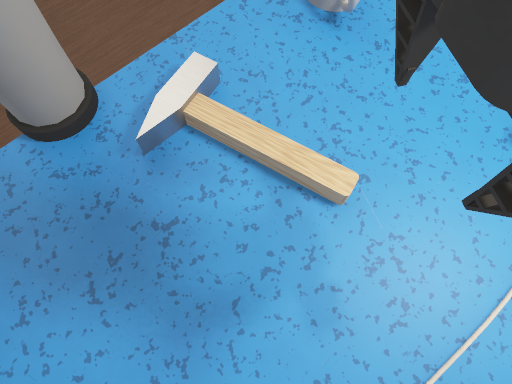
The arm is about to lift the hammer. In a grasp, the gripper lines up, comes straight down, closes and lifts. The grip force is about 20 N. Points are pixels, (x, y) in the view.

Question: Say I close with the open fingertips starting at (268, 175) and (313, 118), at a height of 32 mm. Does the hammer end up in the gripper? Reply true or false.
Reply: false
